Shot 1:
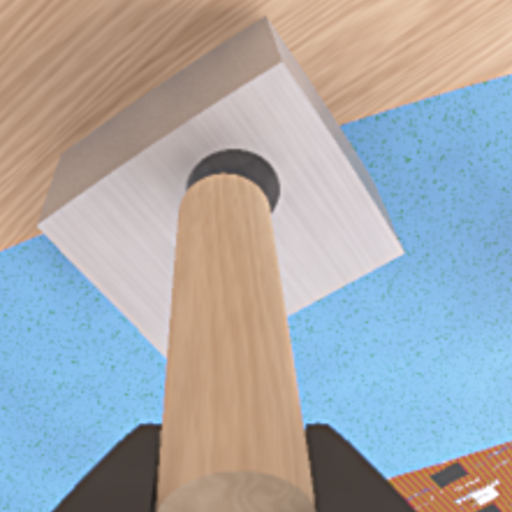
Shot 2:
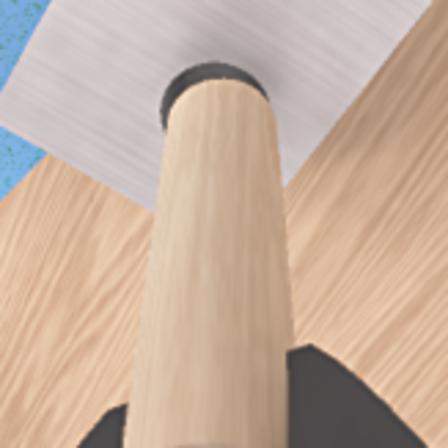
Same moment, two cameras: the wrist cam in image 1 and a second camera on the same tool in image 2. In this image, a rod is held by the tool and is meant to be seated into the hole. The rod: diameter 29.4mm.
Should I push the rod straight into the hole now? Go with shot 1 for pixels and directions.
Not yet. Tilt the rod's back end 4 degrees away from the camera, pivoting on its tip. Move the rod 3.5 mm right. Then guide it straight in.

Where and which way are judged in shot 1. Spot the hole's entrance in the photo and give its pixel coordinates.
[233, 191]

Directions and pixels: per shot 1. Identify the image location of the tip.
[224, 216]

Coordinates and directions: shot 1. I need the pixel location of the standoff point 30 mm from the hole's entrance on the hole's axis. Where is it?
[237, 239]

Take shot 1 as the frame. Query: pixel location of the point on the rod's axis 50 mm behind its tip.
[227, 301]

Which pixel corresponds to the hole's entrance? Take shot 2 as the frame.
[215, 114]

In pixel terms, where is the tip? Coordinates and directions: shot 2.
[222, 128]

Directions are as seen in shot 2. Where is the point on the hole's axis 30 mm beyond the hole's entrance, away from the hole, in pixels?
[207, 160]

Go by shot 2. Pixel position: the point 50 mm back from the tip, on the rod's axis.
[219, 233]

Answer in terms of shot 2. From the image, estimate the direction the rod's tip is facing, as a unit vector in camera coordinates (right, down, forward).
[0.02, -0.63, 0.78]

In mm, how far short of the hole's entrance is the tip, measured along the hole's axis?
14.6 mm

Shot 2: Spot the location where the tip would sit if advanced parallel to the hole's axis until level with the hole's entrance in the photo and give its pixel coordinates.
[225, 107]

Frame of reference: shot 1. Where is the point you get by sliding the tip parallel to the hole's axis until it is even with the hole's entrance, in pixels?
[222, 194]

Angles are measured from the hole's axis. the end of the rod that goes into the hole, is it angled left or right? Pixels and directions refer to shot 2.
left

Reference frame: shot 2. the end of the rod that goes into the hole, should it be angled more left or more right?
right
